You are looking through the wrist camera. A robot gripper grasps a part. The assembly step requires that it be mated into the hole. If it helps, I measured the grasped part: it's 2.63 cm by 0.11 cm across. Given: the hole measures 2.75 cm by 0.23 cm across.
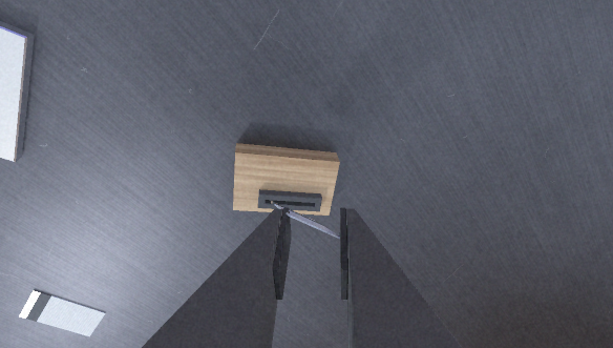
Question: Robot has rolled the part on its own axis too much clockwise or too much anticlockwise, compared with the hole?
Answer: clockwise

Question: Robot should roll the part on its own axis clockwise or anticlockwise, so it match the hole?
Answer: anticlockwise

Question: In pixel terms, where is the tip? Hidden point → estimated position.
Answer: (294, 212)

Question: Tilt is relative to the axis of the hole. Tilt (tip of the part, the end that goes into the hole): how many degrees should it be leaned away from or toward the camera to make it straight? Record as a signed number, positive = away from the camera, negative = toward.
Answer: -23°

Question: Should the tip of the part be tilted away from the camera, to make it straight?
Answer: No

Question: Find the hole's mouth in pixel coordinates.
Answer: (290, 203)

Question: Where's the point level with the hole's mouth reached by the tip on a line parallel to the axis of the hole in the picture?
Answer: (292, 193)

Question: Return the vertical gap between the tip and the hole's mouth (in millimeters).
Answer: 18.3 mm

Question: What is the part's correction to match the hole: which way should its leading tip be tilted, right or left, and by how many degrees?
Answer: Right, 11 degrees

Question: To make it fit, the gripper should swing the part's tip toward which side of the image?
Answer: Right

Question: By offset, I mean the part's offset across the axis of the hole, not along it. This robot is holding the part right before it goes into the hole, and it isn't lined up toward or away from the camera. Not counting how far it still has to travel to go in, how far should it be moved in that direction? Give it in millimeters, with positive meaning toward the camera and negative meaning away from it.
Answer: -6.0 mm

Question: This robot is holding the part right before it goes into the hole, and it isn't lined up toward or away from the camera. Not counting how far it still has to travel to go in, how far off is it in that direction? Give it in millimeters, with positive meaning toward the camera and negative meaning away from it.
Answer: +6.0 mm

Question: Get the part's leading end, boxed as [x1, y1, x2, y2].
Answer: [270, 200, 318, 223]

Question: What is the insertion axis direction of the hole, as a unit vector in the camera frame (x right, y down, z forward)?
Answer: [-0.16, -0.56, 0.81]

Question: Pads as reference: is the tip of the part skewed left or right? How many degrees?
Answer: left, 19°

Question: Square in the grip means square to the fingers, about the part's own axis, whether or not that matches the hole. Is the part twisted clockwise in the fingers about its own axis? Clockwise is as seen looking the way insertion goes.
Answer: yes

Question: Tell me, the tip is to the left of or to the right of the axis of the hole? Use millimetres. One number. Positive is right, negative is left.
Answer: 1.6
